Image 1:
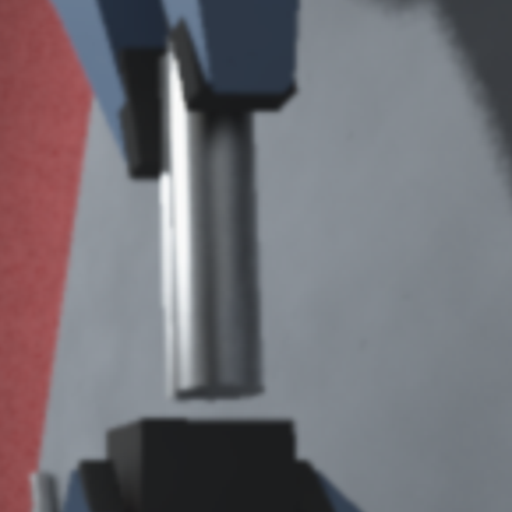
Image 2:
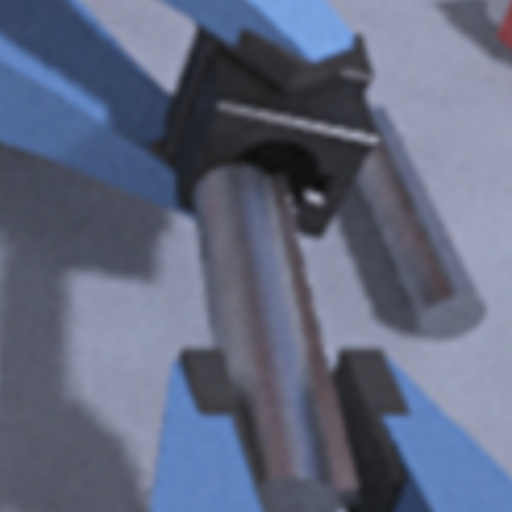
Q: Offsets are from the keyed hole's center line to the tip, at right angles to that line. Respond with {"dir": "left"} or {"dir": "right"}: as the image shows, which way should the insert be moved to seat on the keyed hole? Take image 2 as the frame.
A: {"dir": "right"}
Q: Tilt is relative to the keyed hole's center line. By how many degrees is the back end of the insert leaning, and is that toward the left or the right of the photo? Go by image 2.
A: 3°, toward the right.
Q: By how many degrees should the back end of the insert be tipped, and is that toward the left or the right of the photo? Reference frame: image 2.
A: 3°, toward the left.
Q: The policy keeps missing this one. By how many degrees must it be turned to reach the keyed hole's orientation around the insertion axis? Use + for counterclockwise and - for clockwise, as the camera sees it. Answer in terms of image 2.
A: -33°
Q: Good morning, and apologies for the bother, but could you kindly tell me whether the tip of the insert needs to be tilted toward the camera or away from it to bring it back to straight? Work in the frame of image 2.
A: Away
